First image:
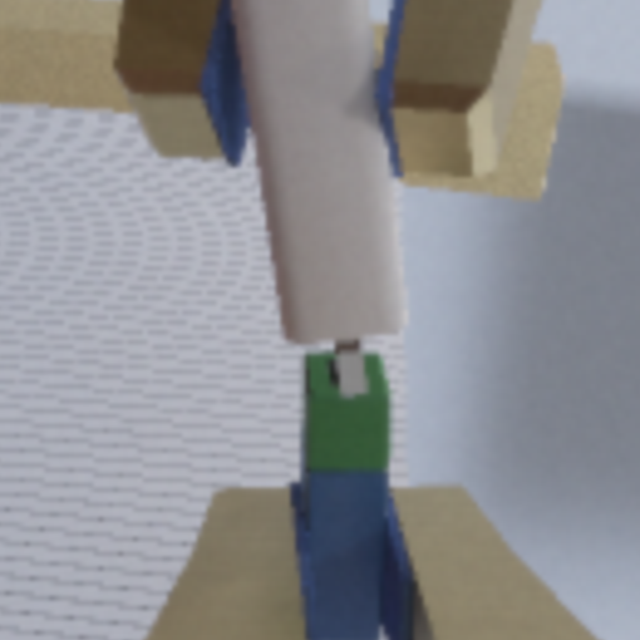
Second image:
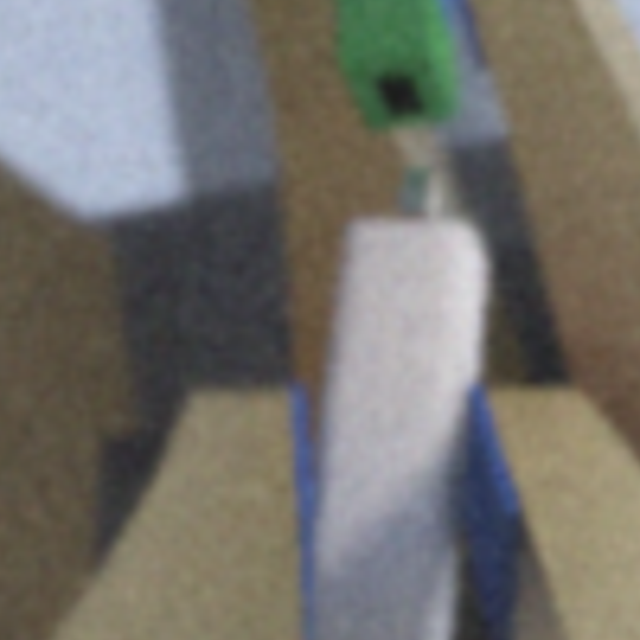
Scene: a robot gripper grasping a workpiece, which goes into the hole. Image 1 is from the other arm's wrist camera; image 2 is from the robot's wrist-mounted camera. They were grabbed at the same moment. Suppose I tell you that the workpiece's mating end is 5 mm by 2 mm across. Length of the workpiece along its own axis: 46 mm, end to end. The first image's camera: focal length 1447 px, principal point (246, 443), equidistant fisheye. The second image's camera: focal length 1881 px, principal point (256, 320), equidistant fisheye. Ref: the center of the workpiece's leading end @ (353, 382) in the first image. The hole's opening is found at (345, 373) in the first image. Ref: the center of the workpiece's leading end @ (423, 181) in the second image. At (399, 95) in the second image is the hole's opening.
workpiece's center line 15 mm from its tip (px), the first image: (328, 196)
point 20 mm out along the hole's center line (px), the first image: (350, 137)
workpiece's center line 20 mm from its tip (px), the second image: (395, 439)
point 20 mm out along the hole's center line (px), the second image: (412, 358)
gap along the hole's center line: 2.7 mm
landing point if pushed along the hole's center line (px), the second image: (421, 149)
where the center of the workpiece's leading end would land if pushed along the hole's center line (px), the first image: (352, 413)

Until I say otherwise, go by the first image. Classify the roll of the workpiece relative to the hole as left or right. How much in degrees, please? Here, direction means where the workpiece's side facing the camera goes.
Hard to tell from this view: somewhere between 21 degrees left and 15 degrees right. I'd look again from closer, or from another side.

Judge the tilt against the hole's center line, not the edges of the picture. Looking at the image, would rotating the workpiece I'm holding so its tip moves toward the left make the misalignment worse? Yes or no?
No

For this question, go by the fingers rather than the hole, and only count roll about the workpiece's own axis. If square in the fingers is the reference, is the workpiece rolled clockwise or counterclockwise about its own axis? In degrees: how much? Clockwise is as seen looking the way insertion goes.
Unclear from this view: probably between 6 degrees clockwise and 29 degrees counterclockwise. I'd look again from closer, or from another side.

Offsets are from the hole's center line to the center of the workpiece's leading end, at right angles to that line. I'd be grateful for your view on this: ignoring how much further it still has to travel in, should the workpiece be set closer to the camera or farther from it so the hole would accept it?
farther

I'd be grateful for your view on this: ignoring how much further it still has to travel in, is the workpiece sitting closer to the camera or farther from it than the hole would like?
closer
